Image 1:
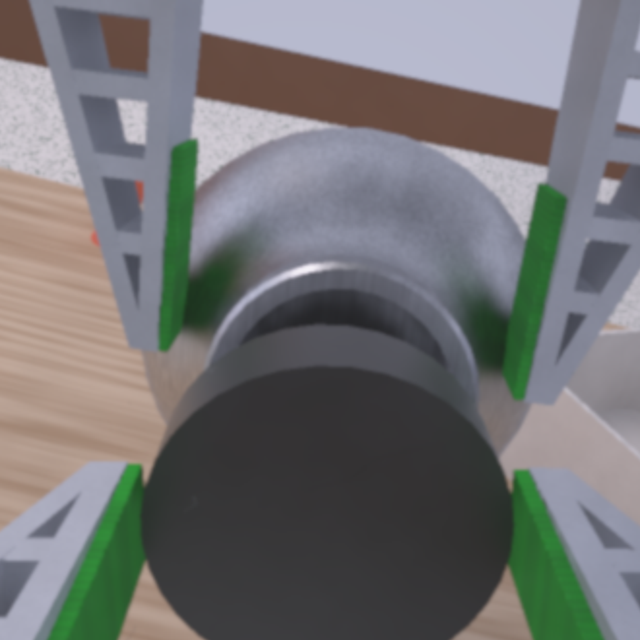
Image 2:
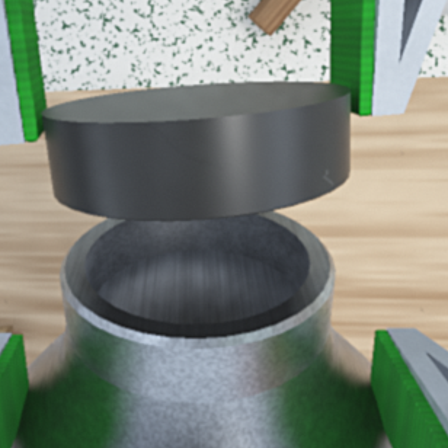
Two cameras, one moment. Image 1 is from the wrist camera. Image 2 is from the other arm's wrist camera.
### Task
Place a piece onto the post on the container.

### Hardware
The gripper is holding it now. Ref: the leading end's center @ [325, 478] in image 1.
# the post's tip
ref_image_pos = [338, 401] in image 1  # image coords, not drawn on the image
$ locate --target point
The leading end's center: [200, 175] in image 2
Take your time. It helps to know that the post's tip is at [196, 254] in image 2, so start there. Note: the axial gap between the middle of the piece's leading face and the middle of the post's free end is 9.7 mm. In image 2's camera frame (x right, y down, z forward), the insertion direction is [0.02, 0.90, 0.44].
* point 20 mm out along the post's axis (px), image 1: [337, 454]
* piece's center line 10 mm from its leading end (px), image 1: [326, 524]
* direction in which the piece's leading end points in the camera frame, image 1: [0.02, -0.33, 0.94]
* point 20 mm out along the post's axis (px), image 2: [194, 129]
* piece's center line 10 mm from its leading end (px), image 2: [195, 111]
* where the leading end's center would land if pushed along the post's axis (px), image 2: [200, 230]
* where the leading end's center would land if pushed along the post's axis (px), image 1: [327, 450]

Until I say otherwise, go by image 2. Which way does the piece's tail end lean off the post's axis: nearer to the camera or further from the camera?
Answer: further

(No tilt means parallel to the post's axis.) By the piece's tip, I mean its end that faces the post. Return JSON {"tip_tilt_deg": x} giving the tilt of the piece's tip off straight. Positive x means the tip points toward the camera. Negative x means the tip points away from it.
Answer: {"tip_tilt_deg": 9}

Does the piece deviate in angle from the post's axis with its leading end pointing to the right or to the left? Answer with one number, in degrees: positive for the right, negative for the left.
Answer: 3

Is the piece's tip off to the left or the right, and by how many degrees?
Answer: The right, 3°

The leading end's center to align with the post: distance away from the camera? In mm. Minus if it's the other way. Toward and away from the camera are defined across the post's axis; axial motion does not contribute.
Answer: -7.8

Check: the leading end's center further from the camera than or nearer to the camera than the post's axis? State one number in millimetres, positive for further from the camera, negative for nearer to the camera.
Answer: 7.8

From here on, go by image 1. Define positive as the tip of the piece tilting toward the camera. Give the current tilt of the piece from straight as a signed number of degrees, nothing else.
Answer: 10

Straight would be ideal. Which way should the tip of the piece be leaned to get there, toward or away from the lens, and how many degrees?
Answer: Away from the lens, 10°
